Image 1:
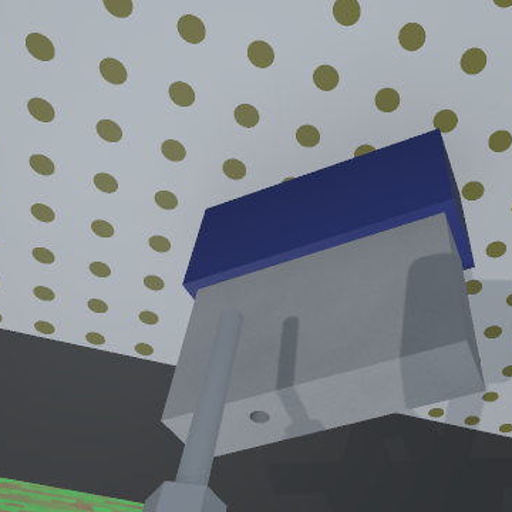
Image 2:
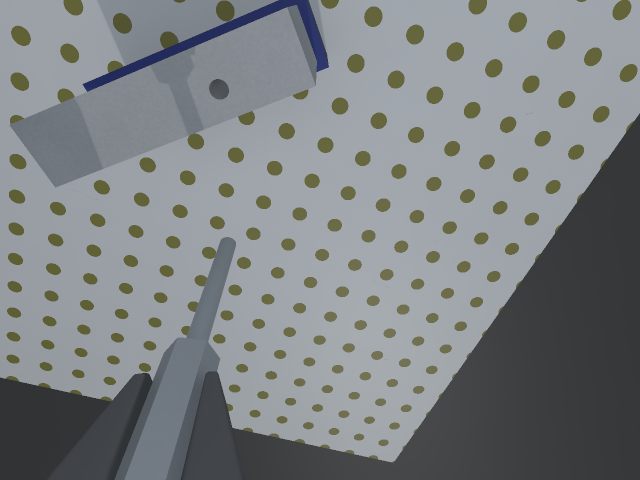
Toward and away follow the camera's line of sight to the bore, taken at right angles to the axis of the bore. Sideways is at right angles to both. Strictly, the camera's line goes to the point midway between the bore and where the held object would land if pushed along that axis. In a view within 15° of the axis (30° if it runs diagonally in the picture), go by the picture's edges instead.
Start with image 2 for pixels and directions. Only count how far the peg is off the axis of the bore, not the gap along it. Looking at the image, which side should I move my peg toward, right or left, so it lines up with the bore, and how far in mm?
Left, 20.4 mm

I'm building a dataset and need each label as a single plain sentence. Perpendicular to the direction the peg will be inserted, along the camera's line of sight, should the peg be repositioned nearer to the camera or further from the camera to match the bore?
It should be repositioned nearer to the camera.

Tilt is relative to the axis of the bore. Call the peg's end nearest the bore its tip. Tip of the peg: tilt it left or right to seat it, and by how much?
Right by 2°

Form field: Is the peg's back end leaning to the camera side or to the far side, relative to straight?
The back end leans 3° to the far side.

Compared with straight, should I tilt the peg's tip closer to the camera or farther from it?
Farther from the camera.

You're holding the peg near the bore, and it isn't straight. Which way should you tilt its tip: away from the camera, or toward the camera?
away
